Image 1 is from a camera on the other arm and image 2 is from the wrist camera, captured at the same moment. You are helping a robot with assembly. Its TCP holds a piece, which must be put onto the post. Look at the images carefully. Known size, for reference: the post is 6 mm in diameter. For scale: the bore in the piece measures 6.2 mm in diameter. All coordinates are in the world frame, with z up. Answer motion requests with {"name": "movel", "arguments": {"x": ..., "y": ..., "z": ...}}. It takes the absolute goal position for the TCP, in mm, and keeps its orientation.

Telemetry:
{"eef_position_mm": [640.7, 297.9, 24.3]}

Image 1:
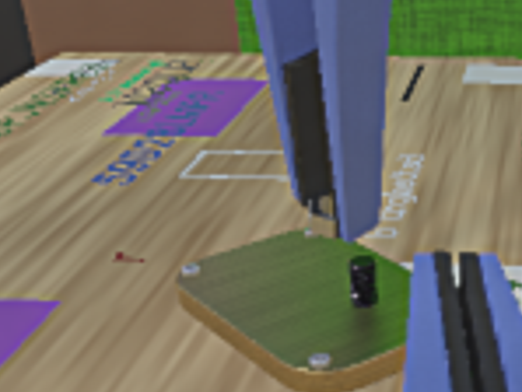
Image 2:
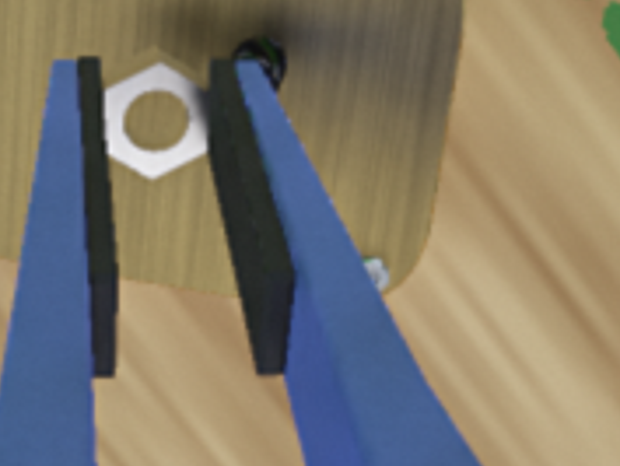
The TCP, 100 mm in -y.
{"name": "movel", "arguments": {"x": 640.7, "y": 197.9, "z": 24.3}}
